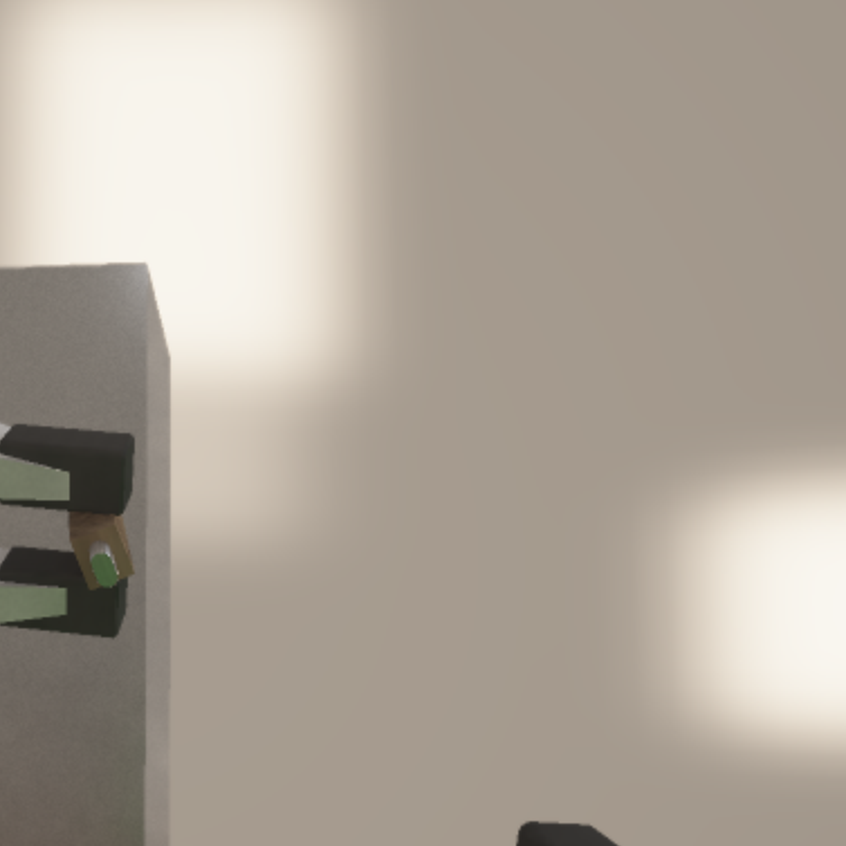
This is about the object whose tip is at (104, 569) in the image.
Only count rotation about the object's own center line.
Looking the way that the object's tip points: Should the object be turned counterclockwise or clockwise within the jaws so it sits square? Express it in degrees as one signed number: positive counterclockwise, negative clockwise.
23
